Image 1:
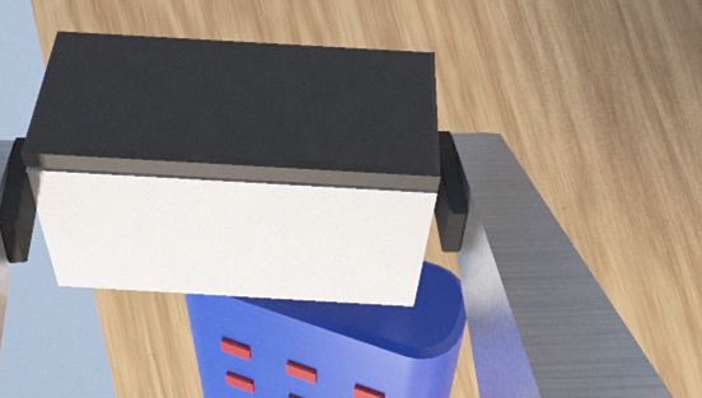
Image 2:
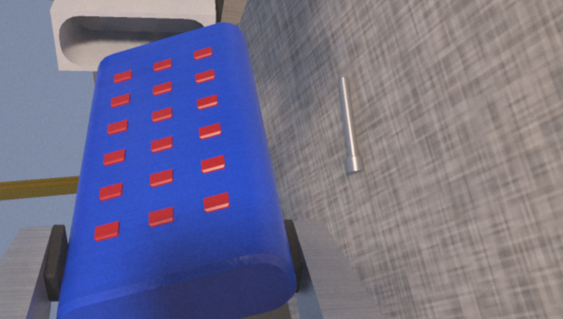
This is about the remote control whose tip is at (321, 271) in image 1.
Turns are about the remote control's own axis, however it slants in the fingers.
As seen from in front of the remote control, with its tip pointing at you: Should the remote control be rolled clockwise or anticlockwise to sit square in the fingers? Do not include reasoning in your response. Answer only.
anticlockwise
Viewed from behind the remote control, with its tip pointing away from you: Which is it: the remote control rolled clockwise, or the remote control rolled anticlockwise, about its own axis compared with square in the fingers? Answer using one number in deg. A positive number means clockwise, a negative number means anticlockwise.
-18
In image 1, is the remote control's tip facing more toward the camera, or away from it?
toward
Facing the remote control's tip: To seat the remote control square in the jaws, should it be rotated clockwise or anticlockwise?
anticlockwise
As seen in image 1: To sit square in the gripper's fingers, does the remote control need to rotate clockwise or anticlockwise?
anticlockwise
